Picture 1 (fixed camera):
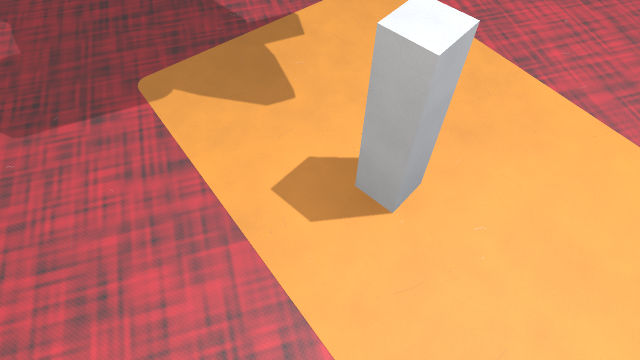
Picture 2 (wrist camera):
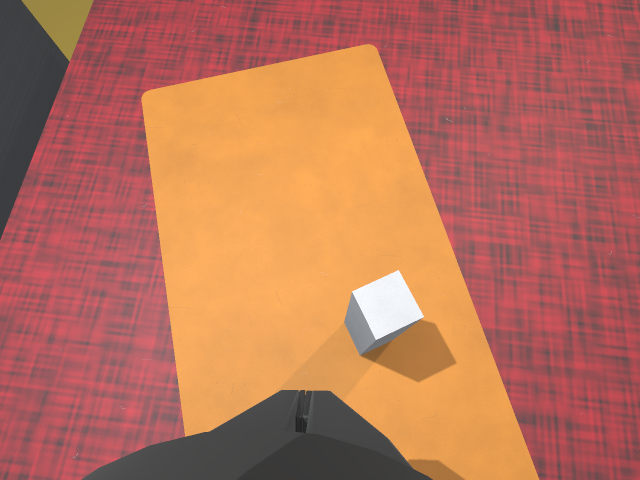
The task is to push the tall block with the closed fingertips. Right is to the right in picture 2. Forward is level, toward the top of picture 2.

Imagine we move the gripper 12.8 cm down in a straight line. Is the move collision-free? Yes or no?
Yes
